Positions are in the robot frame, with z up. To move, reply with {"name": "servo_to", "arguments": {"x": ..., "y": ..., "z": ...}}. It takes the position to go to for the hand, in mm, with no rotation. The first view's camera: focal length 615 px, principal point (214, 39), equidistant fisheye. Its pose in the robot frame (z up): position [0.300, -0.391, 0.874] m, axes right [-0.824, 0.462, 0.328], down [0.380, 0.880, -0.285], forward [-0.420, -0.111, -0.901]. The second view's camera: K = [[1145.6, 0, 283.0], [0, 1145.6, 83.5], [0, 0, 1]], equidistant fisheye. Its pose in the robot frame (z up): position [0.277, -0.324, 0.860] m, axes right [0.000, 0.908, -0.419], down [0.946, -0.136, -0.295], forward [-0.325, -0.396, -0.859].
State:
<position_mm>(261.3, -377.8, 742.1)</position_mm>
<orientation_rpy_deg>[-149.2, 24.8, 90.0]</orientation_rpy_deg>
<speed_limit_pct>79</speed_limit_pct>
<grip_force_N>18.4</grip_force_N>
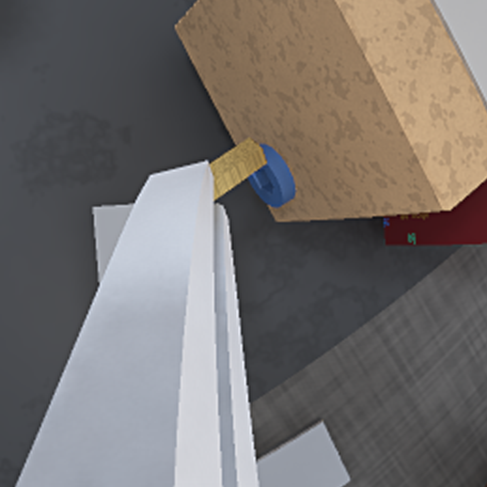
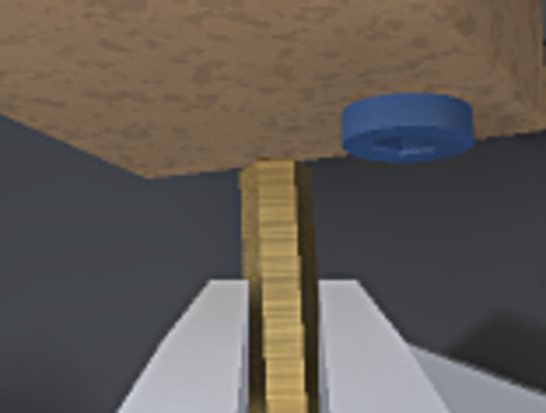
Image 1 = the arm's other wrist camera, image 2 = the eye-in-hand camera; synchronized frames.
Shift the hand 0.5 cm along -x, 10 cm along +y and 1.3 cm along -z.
{"name": "servo_to", "arguments": {"x": 256.3, "y": -277.8, "z": 729.1}}
